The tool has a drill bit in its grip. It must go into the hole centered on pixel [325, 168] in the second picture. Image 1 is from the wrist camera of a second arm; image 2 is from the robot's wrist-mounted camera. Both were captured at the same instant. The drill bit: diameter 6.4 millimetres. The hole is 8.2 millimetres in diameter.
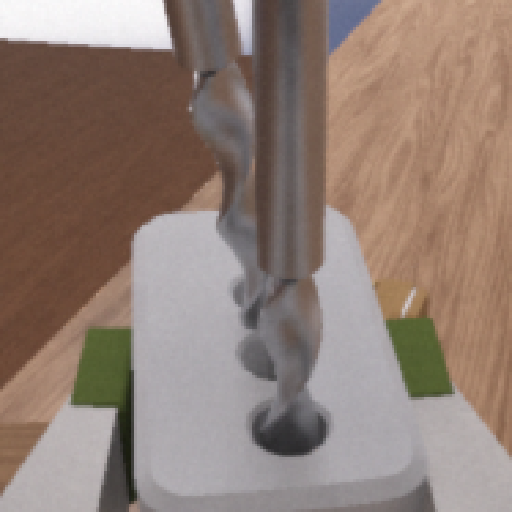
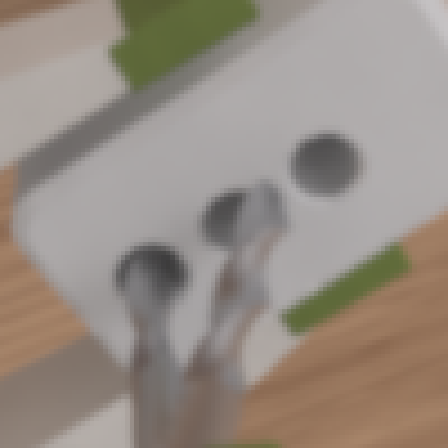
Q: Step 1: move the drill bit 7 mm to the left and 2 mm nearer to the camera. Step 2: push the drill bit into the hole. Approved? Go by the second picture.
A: Not yet. That move goes the wrong way. Tilt the drill bit's rear end 14° to the right and 4° further from the camera, pivoting on its leading end. Shift the drill bit 7 mm to the right and 2 mm nearer to the camera. Then slide it straight in.
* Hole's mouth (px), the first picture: (264, 290)
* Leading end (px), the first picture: (266, 321)
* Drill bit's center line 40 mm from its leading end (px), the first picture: (209, 57)
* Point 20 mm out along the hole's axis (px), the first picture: (262, 154)
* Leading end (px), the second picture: (271, 202)
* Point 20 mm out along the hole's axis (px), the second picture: (351, 258)
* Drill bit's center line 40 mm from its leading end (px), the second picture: (210, 402)
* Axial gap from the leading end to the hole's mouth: 1 mm
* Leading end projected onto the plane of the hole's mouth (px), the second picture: (270, 198)
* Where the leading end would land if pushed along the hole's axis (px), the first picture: (266, 327)
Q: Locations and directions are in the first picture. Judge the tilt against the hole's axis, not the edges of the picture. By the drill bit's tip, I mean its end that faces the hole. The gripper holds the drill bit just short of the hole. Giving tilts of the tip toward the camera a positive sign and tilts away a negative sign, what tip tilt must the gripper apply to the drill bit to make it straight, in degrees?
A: +12°
